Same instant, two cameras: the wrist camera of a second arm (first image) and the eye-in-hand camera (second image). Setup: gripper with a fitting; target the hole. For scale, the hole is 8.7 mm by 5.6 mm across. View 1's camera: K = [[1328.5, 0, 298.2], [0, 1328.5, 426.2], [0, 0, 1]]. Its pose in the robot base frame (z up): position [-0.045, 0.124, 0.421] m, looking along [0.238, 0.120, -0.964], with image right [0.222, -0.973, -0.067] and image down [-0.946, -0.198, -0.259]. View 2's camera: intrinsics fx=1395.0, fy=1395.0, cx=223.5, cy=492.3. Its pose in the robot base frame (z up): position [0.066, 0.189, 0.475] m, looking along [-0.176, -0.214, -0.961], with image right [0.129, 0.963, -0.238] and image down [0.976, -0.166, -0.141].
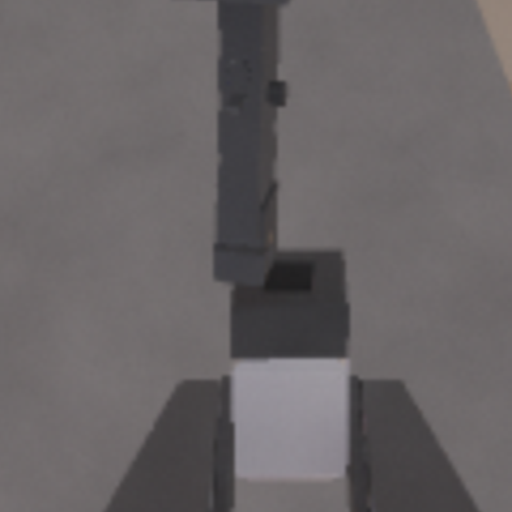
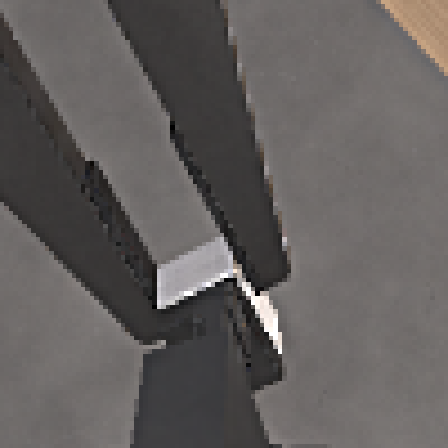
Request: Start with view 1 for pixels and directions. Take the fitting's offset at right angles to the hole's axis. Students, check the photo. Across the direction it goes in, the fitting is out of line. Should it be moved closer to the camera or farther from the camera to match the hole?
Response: Farther
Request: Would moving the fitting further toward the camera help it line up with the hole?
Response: No
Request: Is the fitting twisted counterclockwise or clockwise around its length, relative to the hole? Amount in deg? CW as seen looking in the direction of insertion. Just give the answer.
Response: 9 degrees clockwise
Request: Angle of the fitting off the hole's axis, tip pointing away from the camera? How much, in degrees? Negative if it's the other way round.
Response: 2
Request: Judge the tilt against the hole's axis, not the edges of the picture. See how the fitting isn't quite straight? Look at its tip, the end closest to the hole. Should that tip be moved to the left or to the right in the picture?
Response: Right
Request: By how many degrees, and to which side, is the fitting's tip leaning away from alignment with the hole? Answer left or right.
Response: 2 degrees, left
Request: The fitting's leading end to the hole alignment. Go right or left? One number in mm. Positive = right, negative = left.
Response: 4.9
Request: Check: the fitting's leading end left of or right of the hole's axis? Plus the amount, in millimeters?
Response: 4.9 mm left
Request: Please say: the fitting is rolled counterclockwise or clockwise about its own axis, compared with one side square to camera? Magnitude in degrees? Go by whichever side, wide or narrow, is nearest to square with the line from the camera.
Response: 10 degrees clockwise
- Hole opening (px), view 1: (289, 275)
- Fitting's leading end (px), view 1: (245, 268)
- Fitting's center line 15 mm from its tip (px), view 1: (248, 135)
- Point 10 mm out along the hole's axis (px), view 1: (288, 193)
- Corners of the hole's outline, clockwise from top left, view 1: (265, 261), (312, 260), (313, 291), (264, 291)
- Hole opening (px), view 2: (221, 355)
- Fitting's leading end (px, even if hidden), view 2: (223, 309)
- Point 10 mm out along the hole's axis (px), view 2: (223, 388)
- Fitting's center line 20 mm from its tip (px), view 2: (219, 376)
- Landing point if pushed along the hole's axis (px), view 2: (222, 295)
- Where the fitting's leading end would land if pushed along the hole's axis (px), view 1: (247, 308)
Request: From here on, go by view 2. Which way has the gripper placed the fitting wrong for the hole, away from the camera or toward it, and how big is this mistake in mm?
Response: Toward the camera, 10.0 mm.
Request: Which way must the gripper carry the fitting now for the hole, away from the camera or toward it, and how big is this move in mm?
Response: Away from the camera, 10.0 mm.
